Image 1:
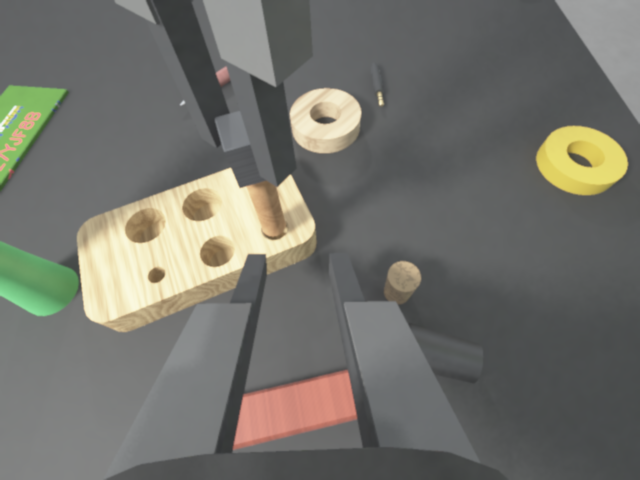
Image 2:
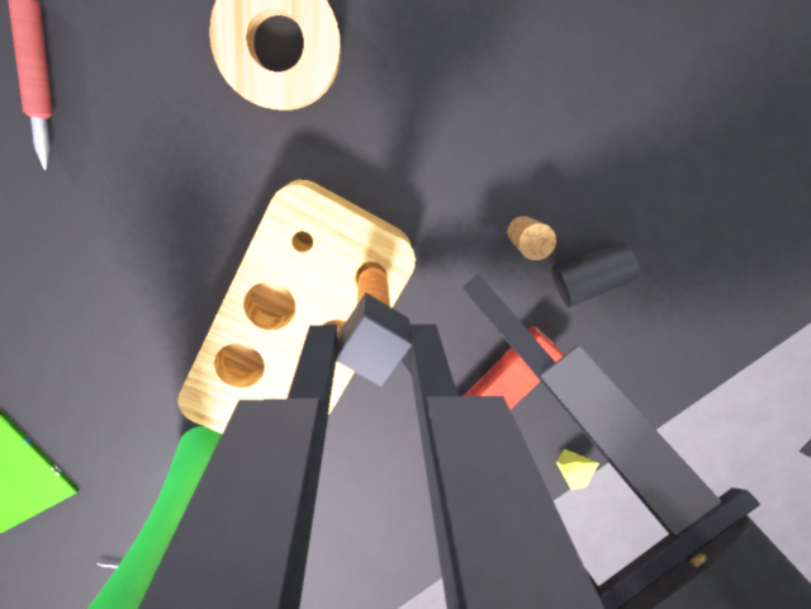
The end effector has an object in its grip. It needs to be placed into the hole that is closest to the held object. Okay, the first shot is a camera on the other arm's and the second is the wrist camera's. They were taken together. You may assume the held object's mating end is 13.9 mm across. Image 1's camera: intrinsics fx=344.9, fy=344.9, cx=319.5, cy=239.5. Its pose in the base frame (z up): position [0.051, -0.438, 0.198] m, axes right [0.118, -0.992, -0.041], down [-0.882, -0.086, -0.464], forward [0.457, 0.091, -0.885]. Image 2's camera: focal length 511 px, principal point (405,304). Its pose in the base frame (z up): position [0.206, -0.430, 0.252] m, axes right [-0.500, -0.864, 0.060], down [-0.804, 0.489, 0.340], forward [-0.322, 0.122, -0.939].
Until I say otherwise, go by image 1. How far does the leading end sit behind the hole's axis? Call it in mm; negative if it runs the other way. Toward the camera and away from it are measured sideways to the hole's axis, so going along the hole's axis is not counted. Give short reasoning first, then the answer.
Image 1: leading end at (273,225), hole at (274,228)
Image 2: leading end at (373,282), hole at (371,277)
Let g be the gap along the axis, d the offset away from image 1's camera, and s the offset to the right in image 1
s ≈ 0.0 mm
In image 1 it looks 1.7 mm out along the axis: 0.52 g + 0.86 d = 1.7
In image 2 it looks 2.2 mm out along the axis: 0.29 g - 0.52 d - 0.81 s = 2.2
Solving: g = 5.3 mm, d = -1.3 mm
Answer: -1.3

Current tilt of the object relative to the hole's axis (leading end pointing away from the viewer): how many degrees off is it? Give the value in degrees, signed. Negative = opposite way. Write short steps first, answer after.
If it were straight, the object would be seen about 32° from end-on
It's seen about 32° from end-on
Its rear end leans 32 - 32 = 0°
Answer: 0

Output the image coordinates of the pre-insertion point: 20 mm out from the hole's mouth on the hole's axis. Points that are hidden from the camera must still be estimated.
(269,210)

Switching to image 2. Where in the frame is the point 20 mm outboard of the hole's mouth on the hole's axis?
(370,291)

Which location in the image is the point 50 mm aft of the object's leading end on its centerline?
(373,323)

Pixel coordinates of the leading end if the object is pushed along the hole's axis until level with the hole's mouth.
(373,279)

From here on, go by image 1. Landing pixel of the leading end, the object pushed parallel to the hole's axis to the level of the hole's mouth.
(275,230)
